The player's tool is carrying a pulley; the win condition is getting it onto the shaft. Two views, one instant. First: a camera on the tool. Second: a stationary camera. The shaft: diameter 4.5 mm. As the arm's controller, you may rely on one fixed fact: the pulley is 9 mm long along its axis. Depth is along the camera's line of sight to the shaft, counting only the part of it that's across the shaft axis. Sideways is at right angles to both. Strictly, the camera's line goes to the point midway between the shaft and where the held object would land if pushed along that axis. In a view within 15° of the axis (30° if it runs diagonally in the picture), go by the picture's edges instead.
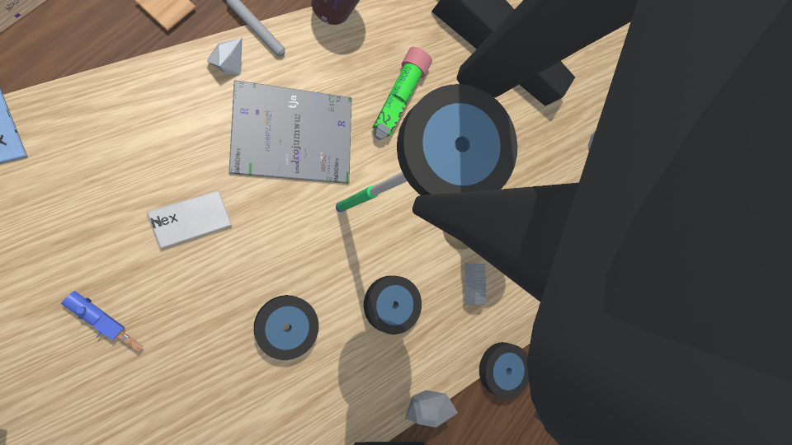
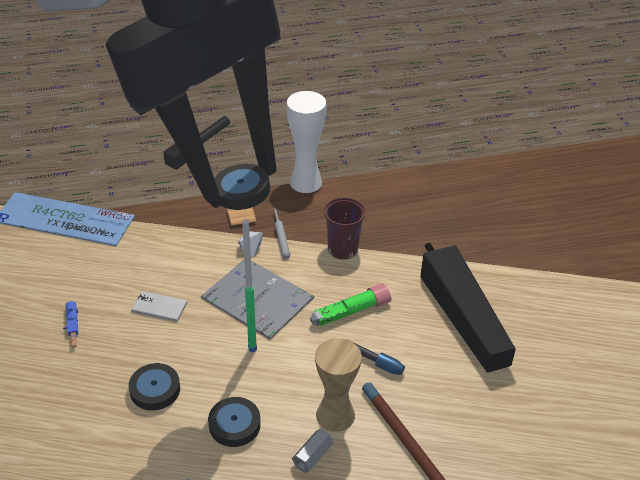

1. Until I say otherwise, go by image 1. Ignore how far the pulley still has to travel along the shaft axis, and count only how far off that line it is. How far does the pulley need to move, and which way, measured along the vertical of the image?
1.3 mm toward the bottom

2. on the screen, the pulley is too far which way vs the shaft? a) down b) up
b

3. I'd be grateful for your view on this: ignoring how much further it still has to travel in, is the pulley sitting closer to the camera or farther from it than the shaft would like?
closer

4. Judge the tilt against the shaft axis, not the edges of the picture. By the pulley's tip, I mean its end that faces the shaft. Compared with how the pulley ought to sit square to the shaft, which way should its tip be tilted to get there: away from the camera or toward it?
Toward it

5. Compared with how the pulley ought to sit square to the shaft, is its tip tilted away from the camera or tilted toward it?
Away from the camera

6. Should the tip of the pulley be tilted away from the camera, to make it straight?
No
